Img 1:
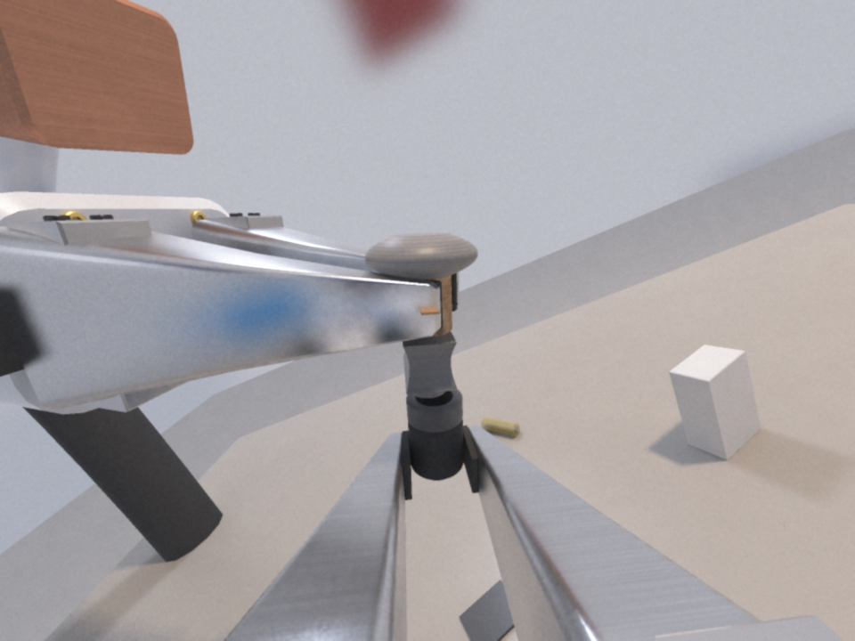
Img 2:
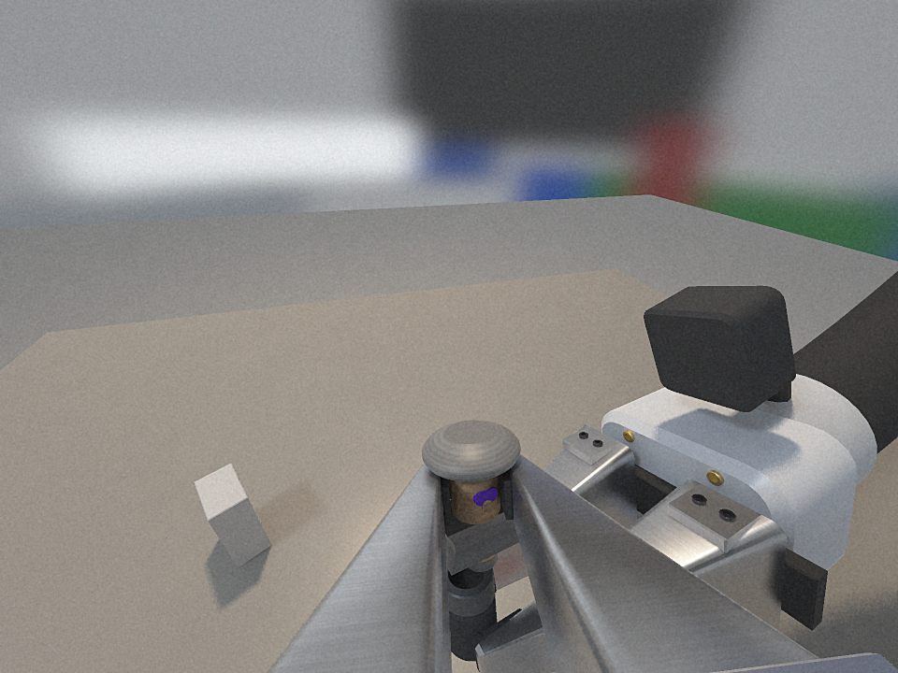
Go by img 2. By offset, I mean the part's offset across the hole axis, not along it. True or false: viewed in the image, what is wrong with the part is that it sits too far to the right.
True

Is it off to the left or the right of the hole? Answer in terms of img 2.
right

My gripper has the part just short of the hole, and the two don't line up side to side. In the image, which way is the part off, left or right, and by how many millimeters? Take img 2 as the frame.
Right, 4 mm
